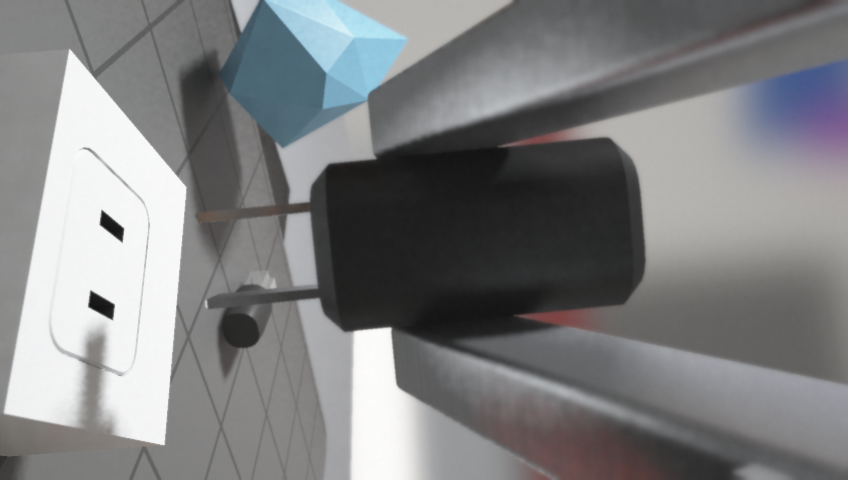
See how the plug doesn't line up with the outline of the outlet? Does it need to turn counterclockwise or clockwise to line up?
clockwise
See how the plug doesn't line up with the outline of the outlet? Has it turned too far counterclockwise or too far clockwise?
counterclockwise
